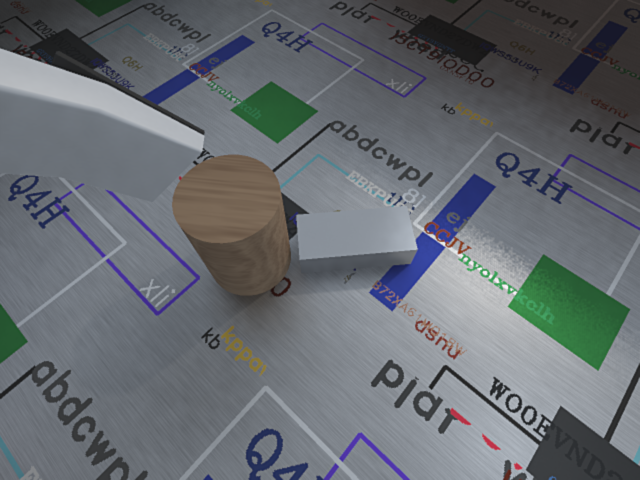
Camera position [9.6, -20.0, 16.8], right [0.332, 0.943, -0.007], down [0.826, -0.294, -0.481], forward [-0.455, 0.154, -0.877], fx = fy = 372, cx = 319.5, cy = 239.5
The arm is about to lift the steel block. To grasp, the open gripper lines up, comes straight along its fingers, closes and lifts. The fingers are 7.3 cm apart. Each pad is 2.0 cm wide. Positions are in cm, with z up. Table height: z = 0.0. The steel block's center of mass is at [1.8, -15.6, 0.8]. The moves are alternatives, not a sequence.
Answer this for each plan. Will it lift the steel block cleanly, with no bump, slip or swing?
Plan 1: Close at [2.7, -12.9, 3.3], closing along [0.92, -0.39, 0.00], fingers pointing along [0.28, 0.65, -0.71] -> No
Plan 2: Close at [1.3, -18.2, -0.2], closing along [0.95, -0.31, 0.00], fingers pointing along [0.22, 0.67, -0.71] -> No
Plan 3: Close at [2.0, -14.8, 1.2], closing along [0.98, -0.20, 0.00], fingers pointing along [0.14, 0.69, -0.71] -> Yes
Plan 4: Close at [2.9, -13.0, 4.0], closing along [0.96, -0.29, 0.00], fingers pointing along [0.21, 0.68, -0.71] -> No
